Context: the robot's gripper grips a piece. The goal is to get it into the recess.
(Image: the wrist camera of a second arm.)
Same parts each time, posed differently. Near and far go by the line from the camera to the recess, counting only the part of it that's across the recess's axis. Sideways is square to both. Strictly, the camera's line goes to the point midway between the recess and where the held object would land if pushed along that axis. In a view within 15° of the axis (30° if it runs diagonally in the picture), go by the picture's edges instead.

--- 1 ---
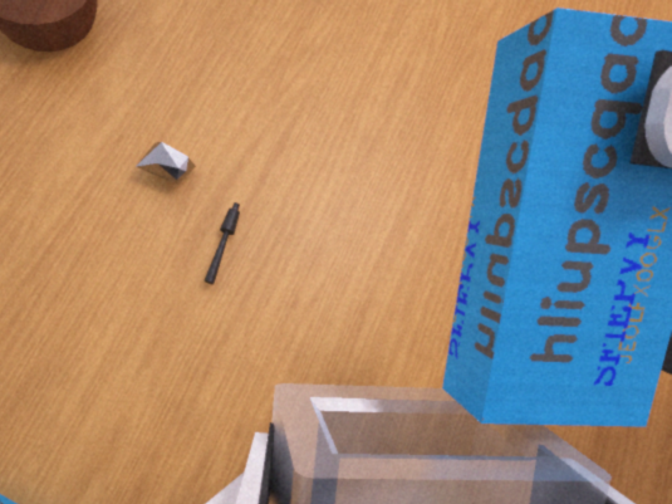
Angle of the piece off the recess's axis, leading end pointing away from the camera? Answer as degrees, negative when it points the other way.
0
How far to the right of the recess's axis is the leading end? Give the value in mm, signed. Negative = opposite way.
18.2
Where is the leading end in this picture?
(537, 406)
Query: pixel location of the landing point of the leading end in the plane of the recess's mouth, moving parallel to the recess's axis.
(533, 426)

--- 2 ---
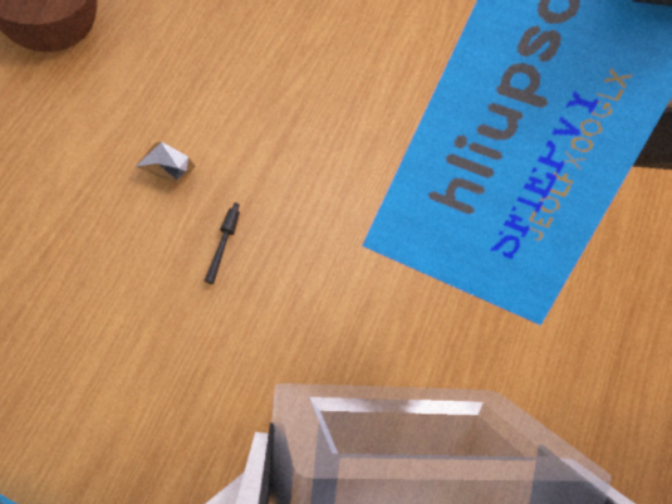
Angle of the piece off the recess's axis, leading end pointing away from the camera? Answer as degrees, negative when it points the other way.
-7
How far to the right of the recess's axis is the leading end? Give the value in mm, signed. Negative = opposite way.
0.8
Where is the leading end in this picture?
(444, 282)
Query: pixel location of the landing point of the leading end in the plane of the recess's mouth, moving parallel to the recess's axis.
(424, 416)

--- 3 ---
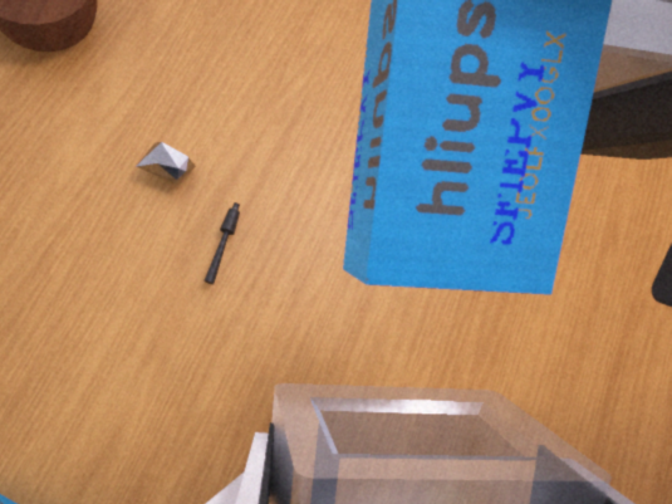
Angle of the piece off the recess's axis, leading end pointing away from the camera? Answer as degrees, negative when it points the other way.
0
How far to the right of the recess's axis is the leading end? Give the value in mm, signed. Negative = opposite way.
0.0
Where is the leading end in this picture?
(439, 281)
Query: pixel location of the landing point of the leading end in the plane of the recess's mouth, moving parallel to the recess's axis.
(418, 424)

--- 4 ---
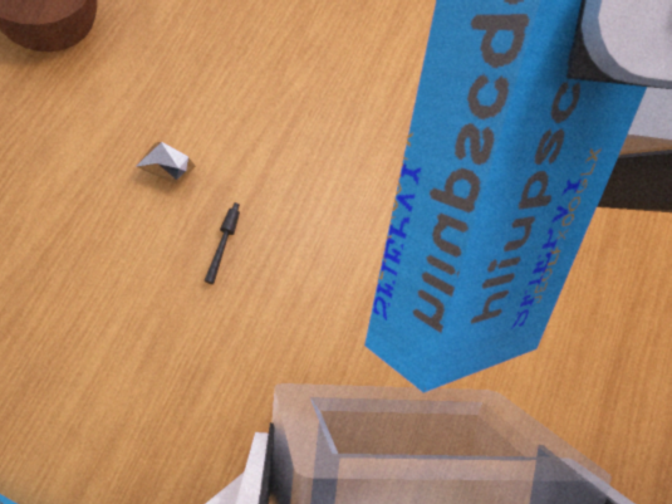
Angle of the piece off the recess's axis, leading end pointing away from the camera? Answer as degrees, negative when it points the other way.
15
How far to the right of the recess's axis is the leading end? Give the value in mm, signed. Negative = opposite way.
3.6
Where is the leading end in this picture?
(452, 347)
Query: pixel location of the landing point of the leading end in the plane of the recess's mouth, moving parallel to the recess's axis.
(441, 415)
